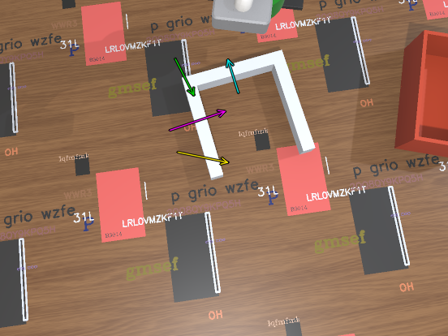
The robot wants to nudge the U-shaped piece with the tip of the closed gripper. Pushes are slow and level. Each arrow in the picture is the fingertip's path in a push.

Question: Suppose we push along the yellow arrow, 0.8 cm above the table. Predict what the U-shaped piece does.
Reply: It slides, and turns counterclockwise by about 15° (seen from above).
